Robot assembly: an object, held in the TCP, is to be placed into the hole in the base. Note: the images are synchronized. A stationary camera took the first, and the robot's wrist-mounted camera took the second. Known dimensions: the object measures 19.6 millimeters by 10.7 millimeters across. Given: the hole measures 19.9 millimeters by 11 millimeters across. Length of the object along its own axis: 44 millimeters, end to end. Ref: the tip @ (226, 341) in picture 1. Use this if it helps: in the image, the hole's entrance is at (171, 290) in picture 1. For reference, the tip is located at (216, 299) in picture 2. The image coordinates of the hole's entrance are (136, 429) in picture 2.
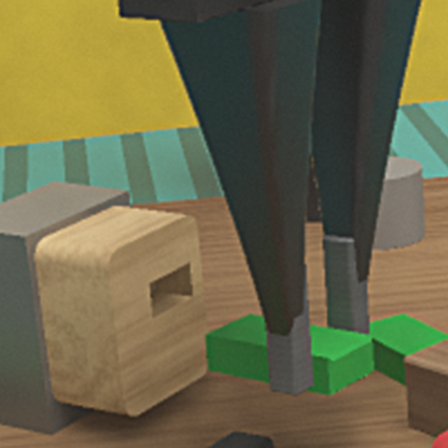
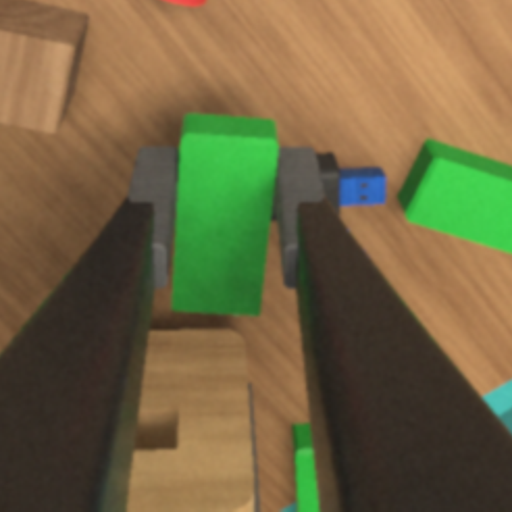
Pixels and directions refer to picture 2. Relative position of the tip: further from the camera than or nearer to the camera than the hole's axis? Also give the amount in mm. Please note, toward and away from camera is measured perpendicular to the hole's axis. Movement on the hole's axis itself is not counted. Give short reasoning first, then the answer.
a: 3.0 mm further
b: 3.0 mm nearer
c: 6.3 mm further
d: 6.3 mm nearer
Picture 2: tip at (216, 299), hole at (136, 429)
Picture 1: tip at (226, 341), hole at (171, 290)
Let g be the gap along the axis, d the offset away from picture 2's camera, and s the offset to the right in picture 2
s ≈ 19.4 mm
In picture 2 it looks 23.2 mm out along the axis: 0.67 g + 0.74 d - 0.06 s = 23.2
In picture 1 it looks 11.8 mm across the axis (down is positive): 0.88 d + 0.47 s = 11.8
Solving: g = 33.0 mm, d = 3.0 mm
Answer: a
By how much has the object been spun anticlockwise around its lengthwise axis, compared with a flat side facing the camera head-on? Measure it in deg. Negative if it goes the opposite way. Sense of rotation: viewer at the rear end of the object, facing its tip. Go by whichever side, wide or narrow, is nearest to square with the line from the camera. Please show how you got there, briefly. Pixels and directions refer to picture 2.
Across its tip, its midline runs from (177, 297) to (254, 302)
Square to the camera, that would run from (177, 296) to (254, 303)
So it's rolled about 2° anticlockwise
Answer: 2
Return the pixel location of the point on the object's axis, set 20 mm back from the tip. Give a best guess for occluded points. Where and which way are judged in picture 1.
(282, 352)
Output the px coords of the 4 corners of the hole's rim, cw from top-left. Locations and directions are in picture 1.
(149, 283), (189, 262), (193, 296), (152, 318)
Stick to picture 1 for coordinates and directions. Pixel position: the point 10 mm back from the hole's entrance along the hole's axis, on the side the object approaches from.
(198, 294)
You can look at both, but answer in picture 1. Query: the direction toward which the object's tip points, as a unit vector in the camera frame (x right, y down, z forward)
[-0.81, -0.13, 0.57]
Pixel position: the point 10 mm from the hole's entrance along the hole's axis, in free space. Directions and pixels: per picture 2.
(134, 396)
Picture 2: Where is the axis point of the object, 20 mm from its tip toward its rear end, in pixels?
(222, 225)
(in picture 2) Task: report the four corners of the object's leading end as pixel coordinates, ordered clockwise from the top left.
(178, 284), (254, 289), (255, 316), (176, 311)
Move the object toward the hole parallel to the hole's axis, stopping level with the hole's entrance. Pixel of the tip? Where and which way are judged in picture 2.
(217, 412)
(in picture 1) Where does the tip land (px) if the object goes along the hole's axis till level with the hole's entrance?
(133, 325)
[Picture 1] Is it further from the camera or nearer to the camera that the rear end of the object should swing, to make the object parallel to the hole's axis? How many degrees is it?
4° further
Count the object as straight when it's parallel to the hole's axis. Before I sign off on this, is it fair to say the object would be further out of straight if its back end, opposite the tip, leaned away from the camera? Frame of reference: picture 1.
No
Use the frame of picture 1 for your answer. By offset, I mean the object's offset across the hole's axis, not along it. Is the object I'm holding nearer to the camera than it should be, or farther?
It's nearer than it should be.
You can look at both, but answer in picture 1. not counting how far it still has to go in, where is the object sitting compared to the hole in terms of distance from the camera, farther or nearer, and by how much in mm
nearer, 15.5 mm
